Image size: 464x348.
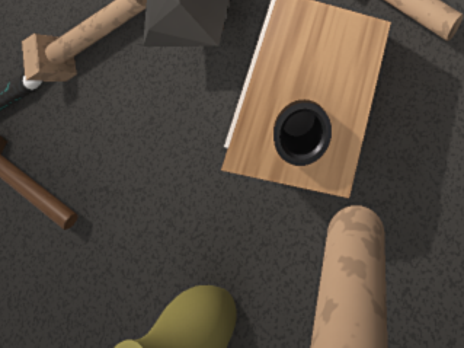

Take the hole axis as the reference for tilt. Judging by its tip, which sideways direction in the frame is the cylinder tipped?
Right
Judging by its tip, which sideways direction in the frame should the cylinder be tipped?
Left
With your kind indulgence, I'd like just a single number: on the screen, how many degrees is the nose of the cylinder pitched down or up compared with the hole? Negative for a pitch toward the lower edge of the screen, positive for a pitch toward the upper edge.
+14°
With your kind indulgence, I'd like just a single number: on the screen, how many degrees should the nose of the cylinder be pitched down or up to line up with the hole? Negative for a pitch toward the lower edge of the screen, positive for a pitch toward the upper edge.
-14°
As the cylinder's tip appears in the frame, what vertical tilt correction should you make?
Tip tilted down
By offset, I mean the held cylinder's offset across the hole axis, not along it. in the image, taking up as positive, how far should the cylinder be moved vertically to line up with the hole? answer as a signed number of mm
+9.3 mm
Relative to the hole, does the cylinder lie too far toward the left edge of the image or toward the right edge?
It lies too far toward the right edge.
